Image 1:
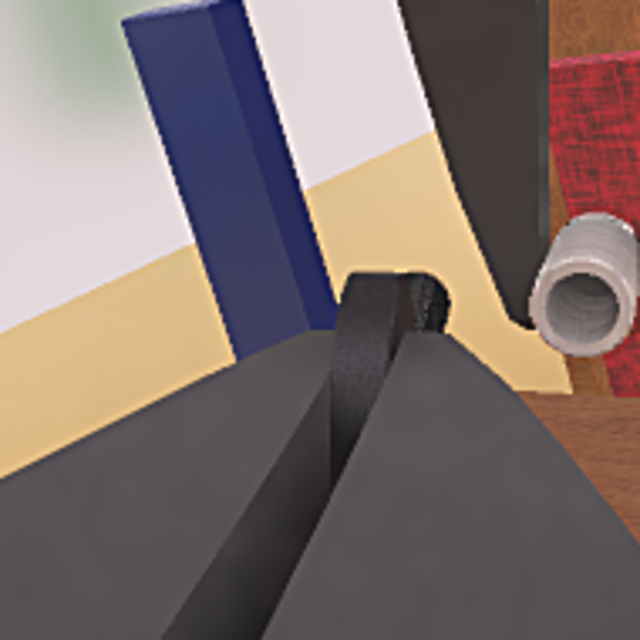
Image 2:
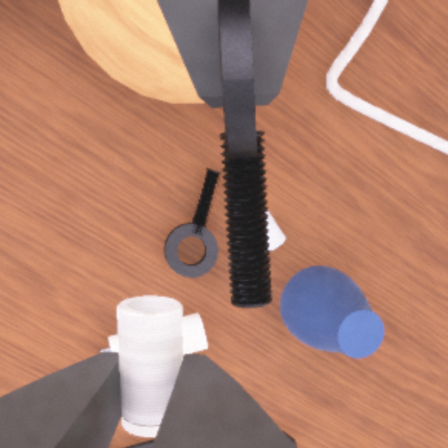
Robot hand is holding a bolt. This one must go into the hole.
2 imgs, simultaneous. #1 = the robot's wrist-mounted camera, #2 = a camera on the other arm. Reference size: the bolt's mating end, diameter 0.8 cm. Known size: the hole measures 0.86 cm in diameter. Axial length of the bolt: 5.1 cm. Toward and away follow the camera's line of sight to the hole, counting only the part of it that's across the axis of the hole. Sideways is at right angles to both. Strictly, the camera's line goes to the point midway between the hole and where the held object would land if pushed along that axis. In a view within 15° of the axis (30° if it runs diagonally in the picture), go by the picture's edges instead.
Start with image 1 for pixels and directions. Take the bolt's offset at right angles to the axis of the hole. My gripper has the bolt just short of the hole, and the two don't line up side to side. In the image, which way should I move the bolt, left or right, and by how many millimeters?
Right, 17 mm
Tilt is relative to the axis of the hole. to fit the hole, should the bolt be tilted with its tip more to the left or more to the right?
right
